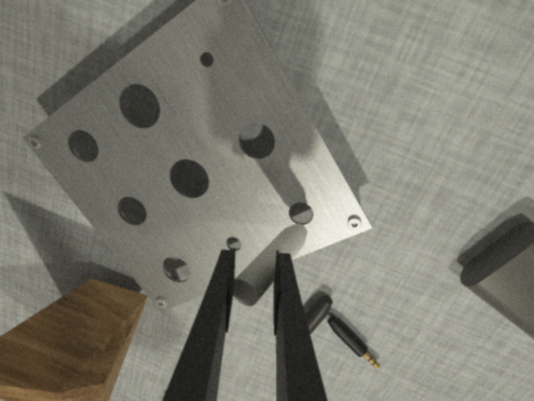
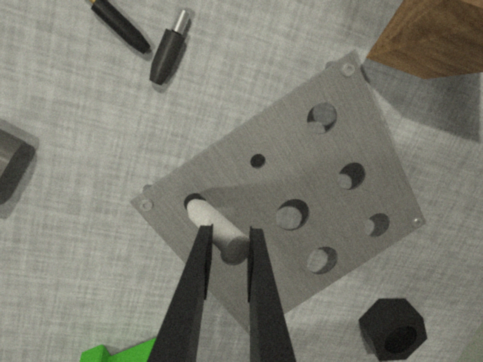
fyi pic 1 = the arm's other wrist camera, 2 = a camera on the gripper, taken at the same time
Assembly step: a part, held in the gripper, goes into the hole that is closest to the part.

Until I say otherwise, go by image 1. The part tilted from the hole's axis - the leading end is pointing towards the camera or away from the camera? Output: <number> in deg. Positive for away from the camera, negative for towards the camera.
-6
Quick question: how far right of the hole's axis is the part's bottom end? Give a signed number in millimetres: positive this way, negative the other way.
1.6
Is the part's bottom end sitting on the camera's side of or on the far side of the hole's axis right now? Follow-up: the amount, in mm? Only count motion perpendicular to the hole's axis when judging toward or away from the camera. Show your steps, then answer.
Image 1: leading end at [299, 230], hole at [301, 213]
Image 2: leading end at [194, 206], hole at [195, 203]
Let g be the gap along the axis, d the offset away from image 1's camera, and s the offset to the right in image 1
s ≈ 1.6 mm
In image 1 it looks 7.1 mm out along the axis: 0.47 g + 0.88 d - 0.01 s = 7.1
In image 2 it looks 1.4 mm out along the axis: 0.43 g - 0.85 d - 0.3 s = 1.4
Solving: g = 9.9 mm, d = 2.8 mm
Answer: 2.8 mm to the far side
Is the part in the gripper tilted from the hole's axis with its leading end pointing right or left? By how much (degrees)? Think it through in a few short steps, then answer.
Leading end at [299, 230]
30 mm back along its center line: [265, 269]
If it were straight, that would be at [288, 271]
The difference has a component of 22.8 px left
At about 2.74 px/mm, that's 22.8 / 2.74 = 8.3 mm
Its rear end leans asin(8.3 / 30) = 16° that way, so its leading end points right
Answer: 16° right
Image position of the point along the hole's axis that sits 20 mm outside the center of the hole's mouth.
[294, 236]
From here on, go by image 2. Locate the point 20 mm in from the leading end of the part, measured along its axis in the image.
[211, 222]
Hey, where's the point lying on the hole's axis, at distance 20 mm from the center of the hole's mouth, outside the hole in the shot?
[198, 222]
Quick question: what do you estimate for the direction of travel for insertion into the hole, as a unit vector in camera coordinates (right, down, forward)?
[-0.20, -0.37, 0.91]
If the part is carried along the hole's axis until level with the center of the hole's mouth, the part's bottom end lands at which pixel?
[192, 197]
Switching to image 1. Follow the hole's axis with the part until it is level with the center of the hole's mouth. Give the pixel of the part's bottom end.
[302, 220]
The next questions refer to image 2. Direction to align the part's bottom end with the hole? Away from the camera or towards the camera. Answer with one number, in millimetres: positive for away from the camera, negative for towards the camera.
3.2
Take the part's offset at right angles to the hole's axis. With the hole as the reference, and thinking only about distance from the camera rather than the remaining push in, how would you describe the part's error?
Closer to the camera than the target
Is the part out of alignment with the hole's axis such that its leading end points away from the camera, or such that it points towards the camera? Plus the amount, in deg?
0°
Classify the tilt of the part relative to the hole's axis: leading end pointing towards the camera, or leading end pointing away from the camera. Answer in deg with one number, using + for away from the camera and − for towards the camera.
0
